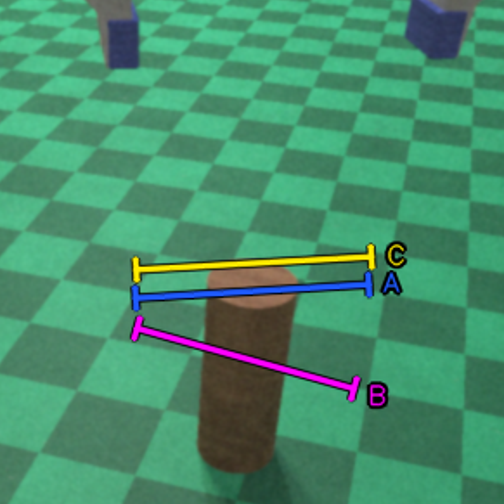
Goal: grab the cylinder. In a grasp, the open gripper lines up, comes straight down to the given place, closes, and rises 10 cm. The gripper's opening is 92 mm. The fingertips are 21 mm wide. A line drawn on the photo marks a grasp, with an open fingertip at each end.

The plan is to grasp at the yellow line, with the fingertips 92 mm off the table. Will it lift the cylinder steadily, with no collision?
No
